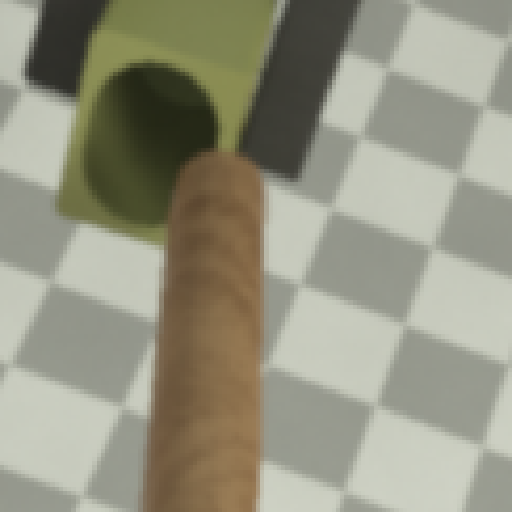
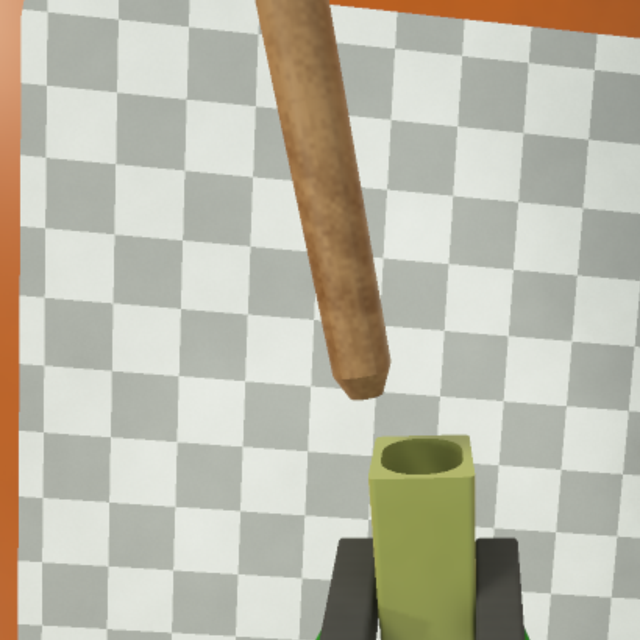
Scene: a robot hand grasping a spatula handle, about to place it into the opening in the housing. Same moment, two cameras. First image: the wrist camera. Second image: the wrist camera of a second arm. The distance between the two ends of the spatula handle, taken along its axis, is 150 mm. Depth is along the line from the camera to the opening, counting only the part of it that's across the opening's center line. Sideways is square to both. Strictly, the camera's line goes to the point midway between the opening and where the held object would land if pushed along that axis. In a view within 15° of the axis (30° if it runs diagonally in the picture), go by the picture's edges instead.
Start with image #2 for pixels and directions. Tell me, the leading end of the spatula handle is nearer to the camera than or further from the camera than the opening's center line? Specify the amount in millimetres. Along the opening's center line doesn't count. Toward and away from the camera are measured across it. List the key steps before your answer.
Image #2: leading end at (367,393), opening at (422,455)
Image #1: leading end at (216,194), opening at (150,147)
Let g be the gap along the axis, d the offset away from image #2's camera, and s the offset to the right in image #2
s ≈ -8.4 mm
In image #2 it looks 10.0 mm out along the axis: 0.94 g + 0.33 d + 0.01 s = 10.0
In image #1 it looks 1.5 mm out along the axis: 0.41 g + 0.9 d + 0.17 s = 1.5
Solving: g = 11.4 mm, d = -1.9 mm
Answer: Nearer, 1.9 mm
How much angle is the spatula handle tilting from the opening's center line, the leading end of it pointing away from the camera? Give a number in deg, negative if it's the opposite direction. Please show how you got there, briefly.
If it were straight, the spatula handle would be seen about 75° from end-on
It's seen about 77° from end-on
Its tail end leans 77 - 75 = 2° further from the camera, so its leading end points nearer to the camera
Answer: -2
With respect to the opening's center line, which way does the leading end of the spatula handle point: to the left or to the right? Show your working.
Leading end at (367,393)
30 mm back along its center line: (327,184)
If it were straight, that would be at (351,182)
The difference has a component of 24.4 px to the left
At about 7.16 px/mm, that's 24.4 / 7.16 = 3.4 mm
Its tail end leans asin(3.4 / 30) = 7° that way, so its leading end points to the right
Answer: Right
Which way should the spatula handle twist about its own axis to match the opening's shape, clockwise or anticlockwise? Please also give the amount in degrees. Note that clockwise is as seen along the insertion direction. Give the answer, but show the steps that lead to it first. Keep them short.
Across its leading end, its midline runs from (350,395) to (383,391)
Matched to the opening, that would run from (350,395) to (383,391)
So it's rolled about 0°
Answer: 0 degrees
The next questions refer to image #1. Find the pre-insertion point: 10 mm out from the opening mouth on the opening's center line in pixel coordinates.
(134,185)
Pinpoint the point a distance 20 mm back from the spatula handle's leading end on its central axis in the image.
(211,292)
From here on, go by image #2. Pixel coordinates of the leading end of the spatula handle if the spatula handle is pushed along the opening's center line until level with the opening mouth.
(372,461)
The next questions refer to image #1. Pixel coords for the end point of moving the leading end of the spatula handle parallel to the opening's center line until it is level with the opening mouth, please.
(230,150)
